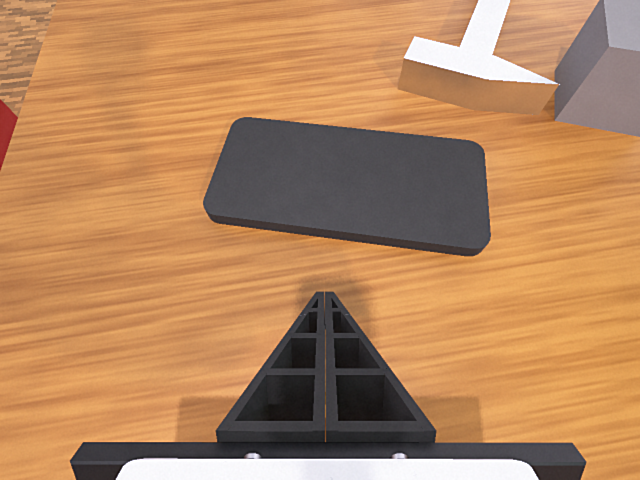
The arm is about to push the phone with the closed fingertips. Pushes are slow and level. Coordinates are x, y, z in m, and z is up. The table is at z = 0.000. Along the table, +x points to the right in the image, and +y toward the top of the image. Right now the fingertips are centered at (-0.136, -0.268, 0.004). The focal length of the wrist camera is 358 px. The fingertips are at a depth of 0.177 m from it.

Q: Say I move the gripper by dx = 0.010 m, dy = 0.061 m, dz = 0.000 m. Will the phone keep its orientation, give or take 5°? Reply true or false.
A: true

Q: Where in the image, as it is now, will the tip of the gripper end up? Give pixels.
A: (341, 196)

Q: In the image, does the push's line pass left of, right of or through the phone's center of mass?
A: Through it

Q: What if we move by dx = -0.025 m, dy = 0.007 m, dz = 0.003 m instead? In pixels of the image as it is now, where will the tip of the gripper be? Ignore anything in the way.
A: (275, 283)

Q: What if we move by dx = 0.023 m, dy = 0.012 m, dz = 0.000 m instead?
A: (370, 275)
